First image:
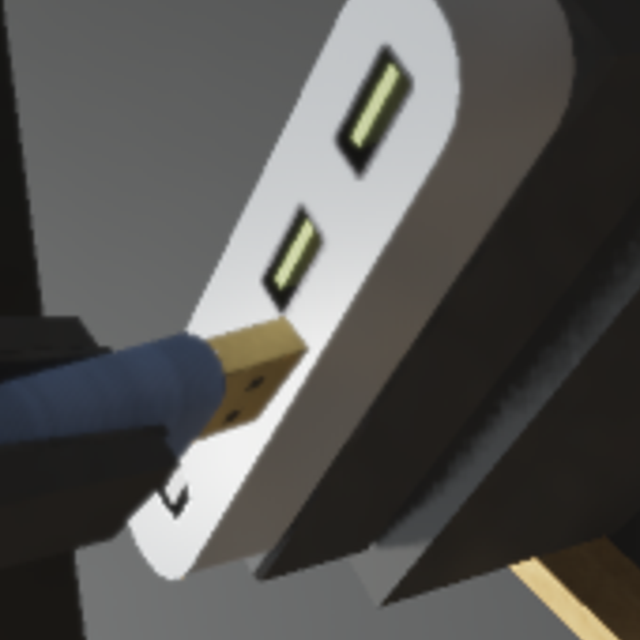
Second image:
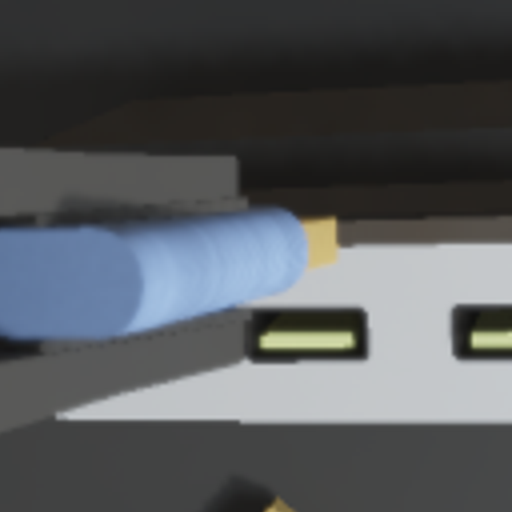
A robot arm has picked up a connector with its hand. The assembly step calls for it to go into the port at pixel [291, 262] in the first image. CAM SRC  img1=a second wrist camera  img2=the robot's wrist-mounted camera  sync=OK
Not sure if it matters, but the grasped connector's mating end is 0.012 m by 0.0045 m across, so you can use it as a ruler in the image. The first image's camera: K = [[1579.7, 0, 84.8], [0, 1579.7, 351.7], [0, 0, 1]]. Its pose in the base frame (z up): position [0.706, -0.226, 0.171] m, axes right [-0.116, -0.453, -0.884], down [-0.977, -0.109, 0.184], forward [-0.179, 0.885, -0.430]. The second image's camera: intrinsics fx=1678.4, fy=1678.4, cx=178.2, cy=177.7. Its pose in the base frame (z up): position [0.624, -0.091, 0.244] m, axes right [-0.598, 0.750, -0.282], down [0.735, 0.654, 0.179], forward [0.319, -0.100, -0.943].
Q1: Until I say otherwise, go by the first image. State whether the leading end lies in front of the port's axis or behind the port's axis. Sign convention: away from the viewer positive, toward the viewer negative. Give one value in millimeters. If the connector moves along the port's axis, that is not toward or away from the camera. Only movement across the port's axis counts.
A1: -6.1
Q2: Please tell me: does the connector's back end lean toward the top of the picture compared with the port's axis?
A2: no
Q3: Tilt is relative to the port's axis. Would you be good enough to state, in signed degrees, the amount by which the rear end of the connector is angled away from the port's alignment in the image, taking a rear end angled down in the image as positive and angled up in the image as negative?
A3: +3°
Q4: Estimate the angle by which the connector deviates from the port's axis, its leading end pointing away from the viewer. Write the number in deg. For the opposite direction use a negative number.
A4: 11
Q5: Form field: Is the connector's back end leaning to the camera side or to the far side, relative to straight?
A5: The back end leans 11° to the camera side.
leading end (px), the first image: [272, 369]
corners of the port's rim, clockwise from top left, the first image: [301, 204], [324, 241], [282, 317], [261, 281]
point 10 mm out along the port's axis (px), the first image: [210, 277]
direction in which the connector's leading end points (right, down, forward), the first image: [0.77, -0.22, 0.60]
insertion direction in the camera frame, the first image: [0.88, -0.18, 0.43]
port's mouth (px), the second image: [304, 334]
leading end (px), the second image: [279, 240]
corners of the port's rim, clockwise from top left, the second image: [244, 312], [362, 310], [365, 357], [248, 358]
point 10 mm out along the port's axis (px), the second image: [283, 361]
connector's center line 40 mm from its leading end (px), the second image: [87, 276]
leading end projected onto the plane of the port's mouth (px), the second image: [298, 222]
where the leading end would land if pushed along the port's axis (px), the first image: [345, 352]
